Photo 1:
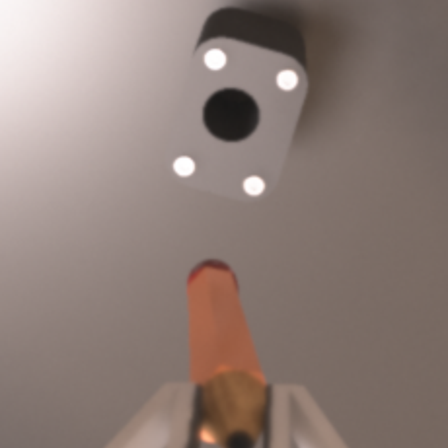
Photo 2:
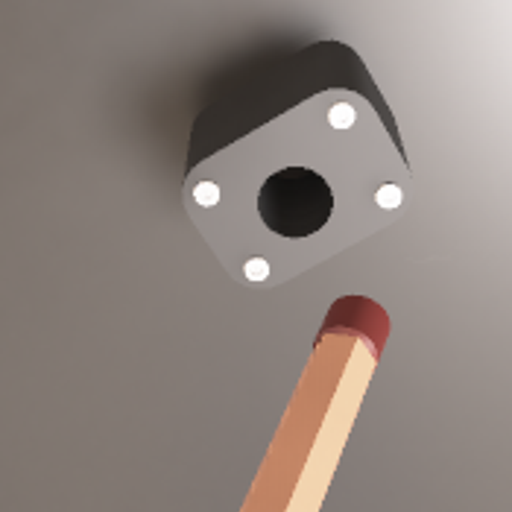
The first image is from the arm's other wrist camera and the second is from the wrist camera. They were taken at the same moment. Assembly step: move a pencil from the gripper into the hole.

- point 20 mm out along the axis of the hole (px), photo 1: [226, 144]

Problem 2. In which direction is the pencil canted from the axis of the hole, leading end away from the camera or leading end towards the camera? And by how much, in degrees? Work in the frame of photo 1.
away, 20°

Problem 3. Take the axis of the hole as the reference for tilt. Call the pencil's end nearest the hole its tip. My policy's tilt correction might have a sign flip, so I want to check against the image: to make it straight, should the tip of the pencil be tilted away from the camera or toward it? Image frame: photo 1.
The tip should be tilted toward the camera.
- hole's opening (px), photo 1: [231, 115]
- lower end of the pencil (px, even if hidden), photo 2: [360, 317]
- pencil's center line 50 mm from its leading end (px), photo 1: [222, 343]
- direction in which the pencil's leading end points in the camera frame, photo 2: [0.30, -0.62, 0.73]

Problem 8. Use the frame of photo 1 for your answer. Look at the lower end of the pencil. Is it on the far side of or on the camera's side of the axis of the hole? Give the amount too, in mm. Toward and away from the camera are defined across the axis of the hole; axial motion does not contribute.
far side, 11 mm

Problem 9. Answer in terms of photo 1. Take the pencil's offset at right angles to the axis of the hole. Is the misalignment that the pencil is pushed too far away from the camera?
Yes
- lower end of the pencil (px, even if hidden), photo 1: [211, 282]
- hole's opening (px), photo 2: [295, 202]
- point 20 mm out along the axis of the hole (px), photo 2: [298, 245]

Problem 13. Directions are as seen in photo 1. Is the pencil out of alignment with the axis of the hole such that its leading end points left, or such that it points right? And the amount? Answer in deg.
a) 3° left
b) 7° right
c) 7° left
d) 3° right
a
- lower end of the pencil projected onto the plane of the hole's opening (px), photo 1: [230, 156]
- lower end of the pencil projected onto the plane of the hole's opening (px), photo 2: [336, 162]
